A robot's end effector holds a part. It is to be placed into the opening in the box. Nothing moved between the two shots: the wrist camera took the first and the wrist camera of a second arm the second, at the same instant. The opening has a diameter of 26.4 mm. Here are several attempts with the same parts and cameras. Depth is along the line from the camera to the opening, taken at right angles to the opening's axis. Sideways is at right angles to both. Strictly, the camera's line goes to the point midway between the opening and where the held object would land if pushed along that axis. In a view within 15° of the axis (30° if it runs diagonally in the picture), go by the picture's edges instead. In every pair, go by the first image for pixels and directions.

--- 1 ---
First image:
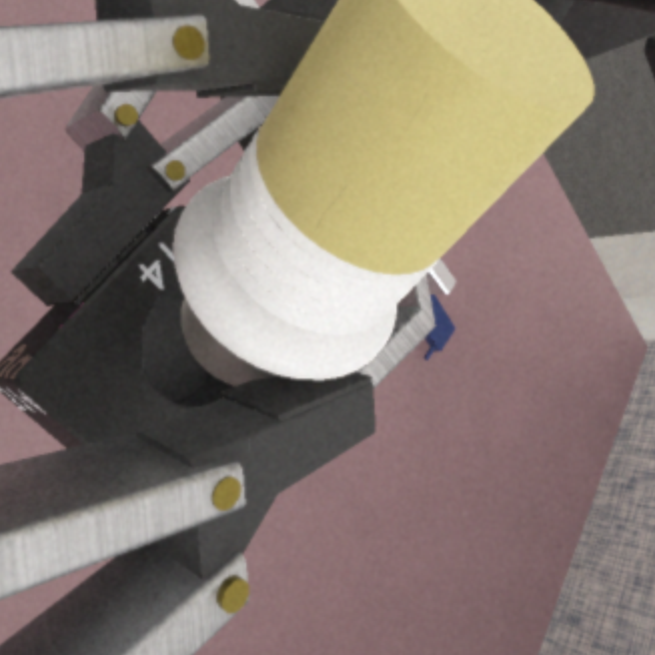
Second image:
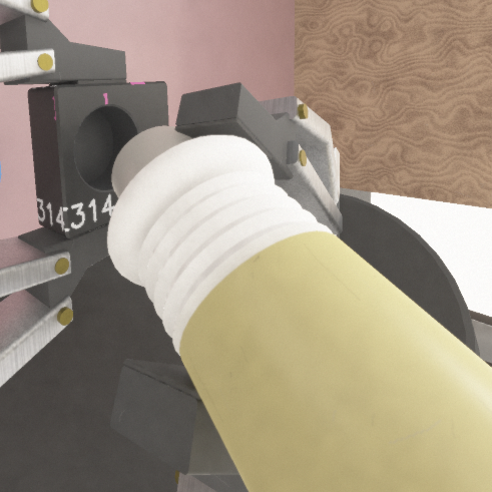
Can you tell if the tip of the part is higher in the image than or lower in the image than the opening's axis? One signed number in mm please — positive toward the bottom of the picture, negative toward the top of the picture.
-2

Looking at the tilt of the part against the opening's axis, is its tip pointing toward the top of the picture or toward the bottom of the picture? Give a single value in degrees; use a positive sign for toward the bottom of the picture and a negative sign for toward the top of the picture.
30

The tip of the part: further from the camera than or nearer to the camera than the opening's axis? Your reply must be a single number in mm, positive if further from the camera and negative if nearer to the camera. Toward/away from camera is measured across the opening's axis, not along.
-2
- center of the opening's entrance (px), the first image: [202, 341]
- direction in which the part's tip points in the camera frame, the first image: [-0.52, 0.63, 0.58]

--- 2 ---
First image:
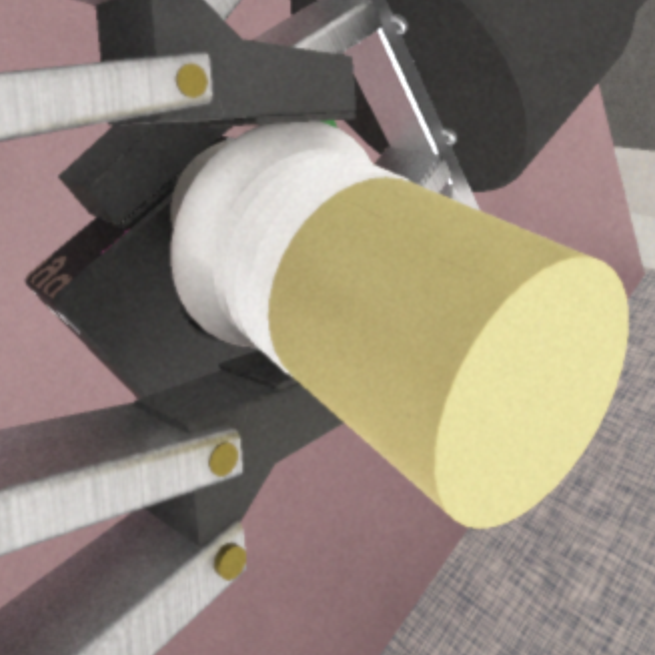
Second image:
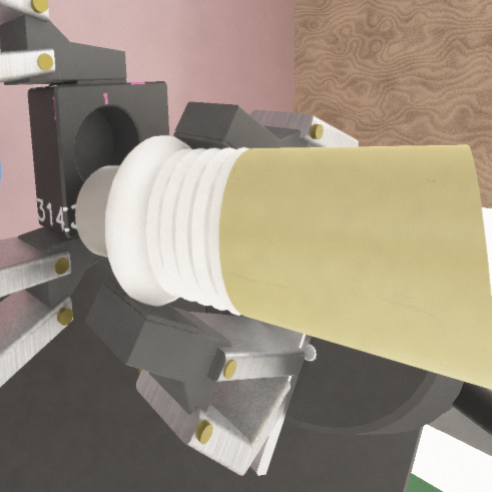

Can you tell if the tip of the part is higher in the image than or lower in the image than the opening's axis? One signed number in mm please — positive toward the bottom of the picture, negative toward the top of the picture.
-14

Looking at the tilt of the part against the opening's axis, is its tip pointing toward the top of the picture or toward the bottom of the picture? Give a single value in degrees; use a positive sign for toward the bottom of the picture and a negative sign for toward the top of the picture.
-8

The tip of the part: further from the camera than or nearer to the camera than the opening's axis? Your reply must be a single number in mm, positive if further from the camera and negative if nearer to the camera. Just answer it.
-11
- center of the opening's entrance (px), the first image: [237, 277]
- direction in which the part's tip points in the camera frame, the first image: [-0.63, -0.28, 0.73]

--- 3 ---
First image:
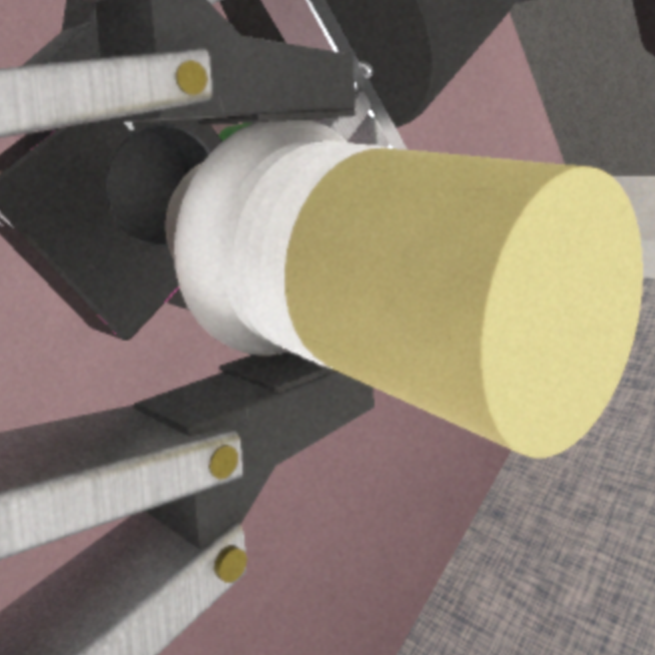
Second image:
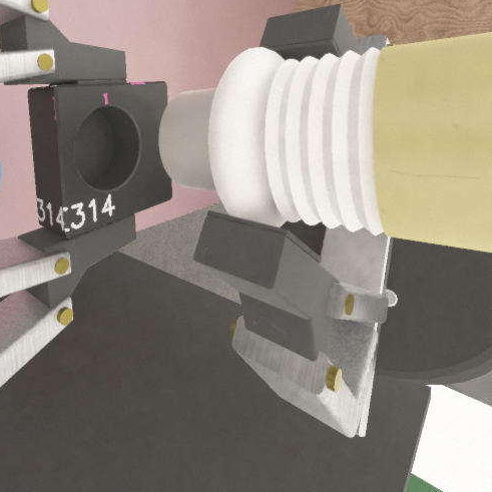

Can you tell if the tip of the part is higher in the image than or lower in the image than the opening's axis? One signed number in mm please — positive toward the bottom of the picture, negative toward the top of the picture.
6

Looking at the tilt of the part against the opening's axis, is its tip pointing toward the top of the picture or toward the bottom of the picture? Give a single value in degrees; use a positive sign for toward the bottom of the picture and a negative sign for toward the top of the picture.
-5

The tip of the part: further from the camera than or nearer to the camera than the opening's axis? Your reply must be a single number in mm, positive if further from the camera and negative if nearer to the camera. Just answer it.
-1
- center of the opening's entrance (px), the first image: [166, 185]
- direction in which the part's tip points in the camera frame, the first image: [-0.69, -0.10, 0.72]
